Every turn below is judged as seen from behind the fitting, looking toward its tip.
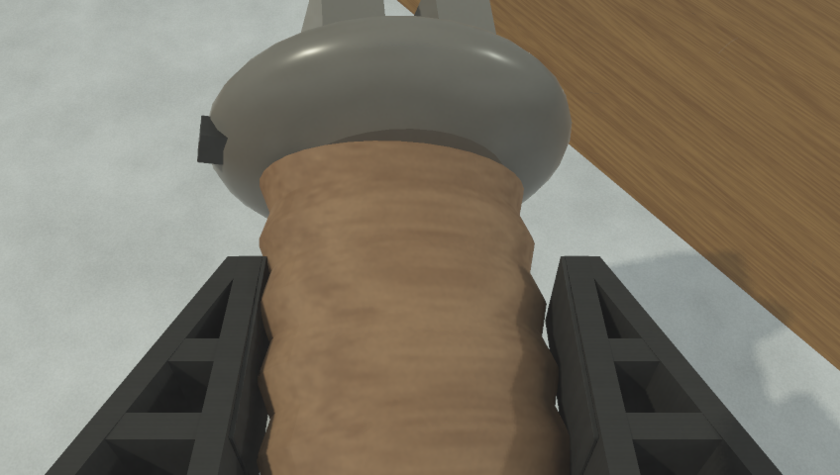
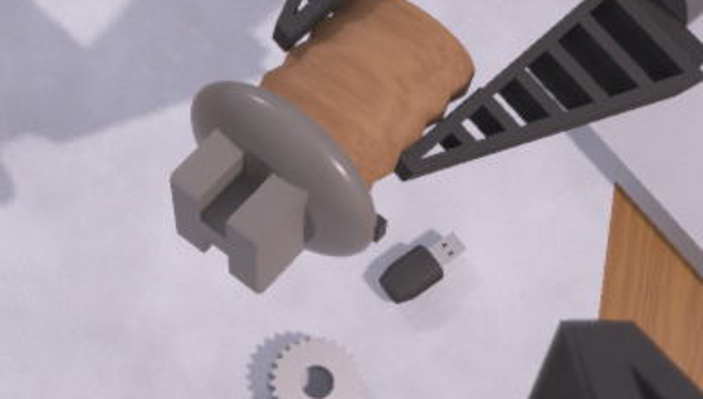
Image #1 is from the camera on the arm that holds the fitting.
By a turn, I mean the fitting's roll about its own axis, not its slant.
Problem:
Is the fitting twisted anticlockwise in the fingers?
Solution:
No
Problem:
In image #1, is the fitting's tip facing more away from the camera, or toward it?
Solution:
Away
